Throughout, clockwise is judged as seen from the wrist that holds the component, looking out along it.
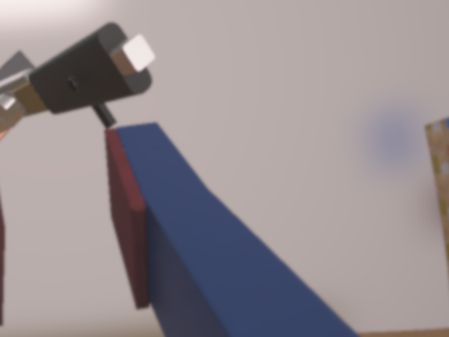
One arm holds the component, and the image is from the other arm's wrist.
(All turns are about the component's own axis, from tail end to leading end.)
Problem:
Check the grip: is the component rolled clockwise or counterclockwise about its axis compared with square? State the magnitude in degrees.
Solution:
8 deg counterclockwise
